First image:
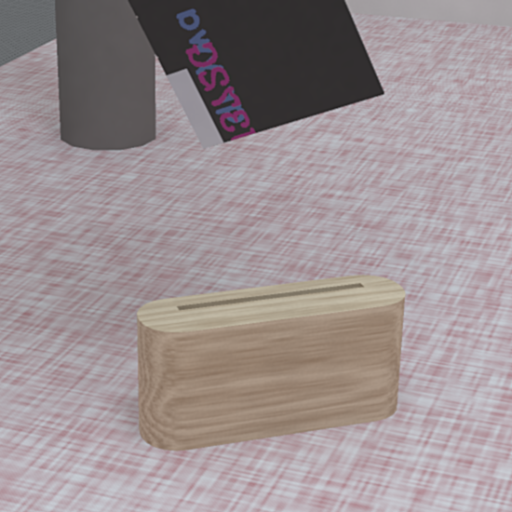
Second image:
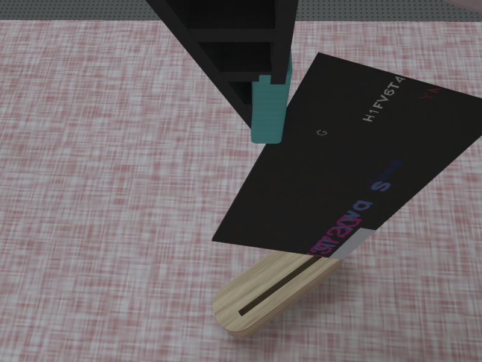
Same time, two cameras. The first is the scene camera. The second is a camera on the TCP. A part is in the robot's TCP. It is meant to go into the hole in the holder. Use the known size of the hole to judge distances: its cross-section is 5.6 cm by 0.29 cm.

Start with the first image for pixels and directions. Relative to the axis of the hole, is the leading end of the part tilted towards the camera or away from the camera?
away
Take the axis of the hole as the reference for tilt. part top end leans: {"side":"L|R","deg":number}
{"side":"L","deg":25}
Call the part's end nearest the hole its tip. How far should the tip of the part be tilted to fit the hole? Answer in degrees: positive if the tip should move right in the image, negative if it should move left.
-25°
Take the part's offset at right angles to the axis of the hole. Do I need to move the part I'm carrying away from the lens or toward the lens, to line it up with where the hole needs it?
I need to move it away from the lens.
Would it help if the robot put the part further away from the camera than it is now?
Yes
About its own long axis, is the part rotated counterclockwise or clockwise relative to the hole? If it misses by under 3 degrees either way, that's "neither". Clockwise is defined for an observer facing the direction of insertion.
clockwise
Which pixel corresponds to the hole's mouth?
[271, 296]
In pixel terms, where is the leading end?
[291, 122]
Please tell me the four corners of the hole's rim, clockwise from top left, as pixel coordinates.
[176, 306], [360, 283], [364, 286], [179, 310]
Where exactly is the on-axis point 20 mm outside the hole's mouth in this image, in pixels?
[273, 231]
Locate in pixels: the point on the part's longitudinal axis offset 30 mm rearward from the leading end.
[245, 24]
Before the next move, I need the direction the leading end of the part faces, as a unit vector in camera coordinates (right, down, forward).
[0.43, 0.77, 0.46]
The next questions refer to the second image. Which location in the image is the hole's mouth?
[286, 279]
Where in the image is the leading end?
[279, 250]
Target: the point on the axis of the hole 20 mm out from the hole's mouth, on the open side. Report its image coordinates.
[288, 269]
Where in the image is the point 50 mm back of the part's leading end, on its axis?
[345, 172]
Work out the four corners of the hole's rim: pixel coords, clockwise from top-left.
[238, 311], [329, 244], [333, 248], [241, 316]
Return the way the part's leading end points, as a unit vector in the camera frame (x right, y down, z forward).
[-0.32, 0.58, 0.75]
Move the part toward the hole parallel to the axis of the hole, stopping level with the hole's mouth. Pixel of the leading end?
[278, 279]
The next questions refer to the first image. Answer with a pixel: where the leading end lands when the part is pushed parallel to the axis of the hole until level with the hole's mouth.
[285, 298]
